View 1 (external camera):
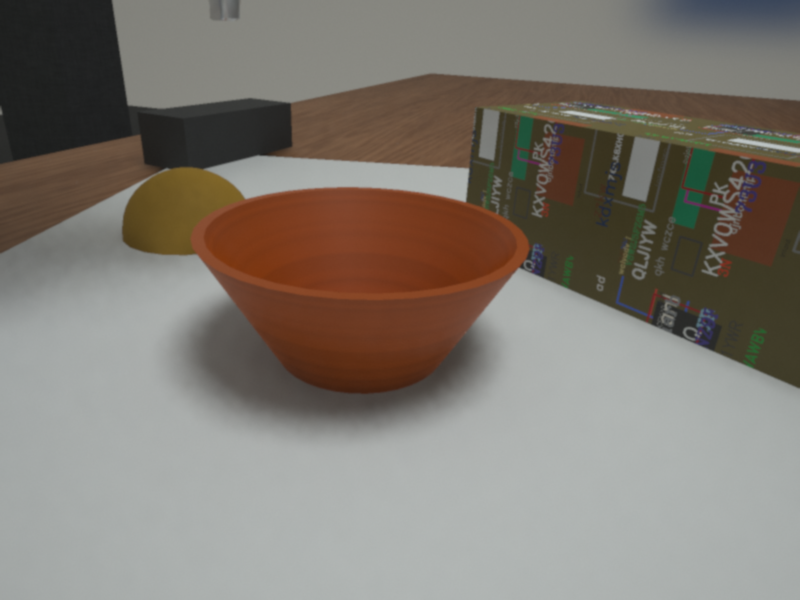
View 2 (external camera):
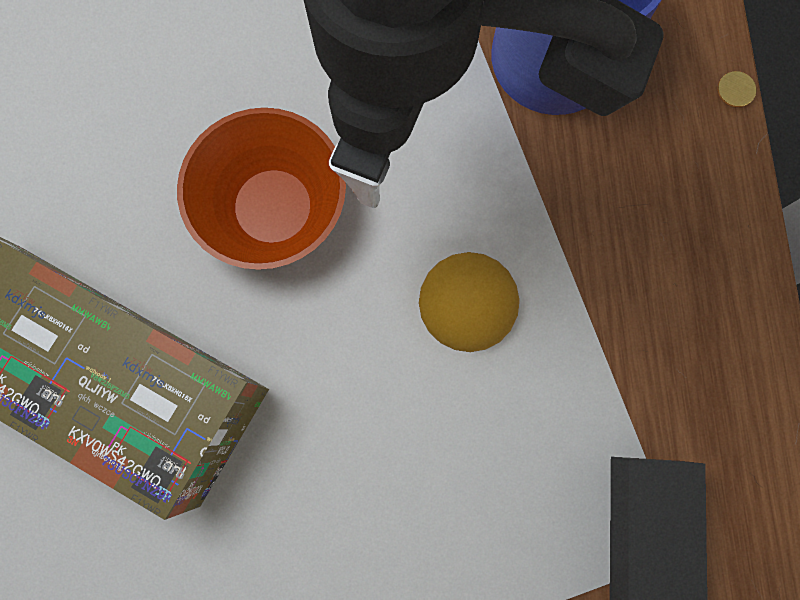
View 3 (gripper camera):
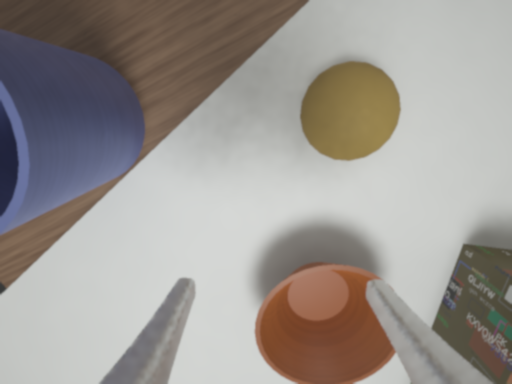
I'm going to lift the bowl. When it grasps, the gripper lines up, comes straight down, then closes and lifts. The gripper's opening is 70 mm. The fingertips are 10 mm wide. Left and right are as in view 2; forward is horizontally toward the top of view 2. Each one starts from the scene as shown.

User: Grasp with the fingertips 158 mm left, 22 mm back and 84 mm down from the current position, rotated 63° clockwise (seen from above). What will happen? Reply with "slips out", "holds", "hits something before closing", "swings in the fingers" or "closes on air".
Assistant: hits something before closing

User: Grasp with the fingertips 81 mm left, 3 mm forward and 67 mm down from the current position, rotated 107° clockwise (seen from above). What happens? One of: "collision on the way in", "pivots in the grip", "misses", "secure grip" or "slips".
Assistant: collision on the way in
